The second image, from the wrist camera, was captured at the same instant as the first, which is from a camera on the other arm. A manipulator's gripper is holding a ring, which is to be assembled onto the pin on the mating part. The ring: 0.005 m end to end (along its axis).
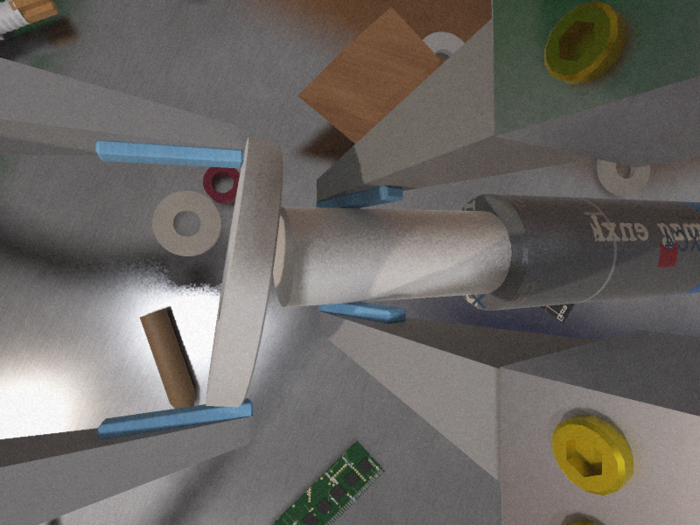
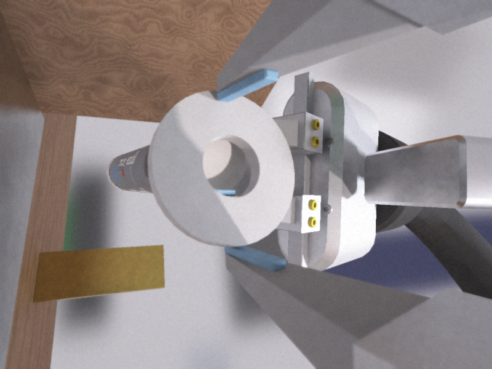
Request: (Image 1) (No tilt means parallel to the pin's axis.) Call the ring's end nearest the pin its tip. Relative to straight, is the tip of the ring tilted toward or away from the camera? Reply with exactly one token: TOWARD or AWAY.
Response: TOWARD
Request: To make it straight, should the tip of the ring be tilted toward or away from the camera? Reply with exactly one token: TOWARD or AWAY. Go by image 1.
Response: AWAY
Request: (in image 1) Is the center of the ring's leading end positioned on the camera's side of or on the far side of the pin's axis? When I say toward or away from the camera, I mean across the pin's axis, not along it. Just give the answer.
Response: Far side
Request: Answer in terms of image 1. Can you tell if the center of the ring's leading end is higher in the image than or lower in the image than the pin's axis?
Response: Lower
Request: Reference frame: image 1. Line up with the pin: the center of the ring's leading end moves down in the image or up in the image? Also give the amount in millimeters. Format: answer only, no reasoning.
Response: Up, 2.8 mm
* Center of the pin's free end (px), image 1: [281, 257]
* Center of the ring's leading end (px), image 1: [256, 272]
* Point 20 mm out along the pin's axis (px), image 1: [165, 259]
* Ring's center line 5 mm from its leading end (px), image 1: [228, 268]
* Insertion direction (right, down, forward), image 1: [0.93, -0.02, 0.36]
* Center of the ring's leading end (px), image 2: [224, 169]
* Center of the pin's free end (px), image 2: [222, 161]
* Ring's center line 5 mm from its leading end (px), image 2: [232, 166]
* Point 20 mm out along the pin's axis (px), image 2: [258, 157]
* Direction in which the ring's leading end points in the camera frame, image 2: [-0.50, 0.17, 0.85]
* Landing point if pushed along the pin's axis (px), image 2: [217, 170]
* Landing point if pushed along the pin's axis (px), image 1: [280, 271]
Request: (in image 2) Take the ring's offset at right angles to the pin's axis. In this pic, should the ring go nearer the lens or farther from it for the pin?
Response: Farther
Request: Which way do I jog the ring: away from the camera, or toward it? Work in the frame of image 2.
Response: away
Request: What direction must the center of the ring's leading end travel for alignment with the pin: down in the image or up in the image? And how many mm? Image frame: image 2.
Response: Up, 2.5 mm
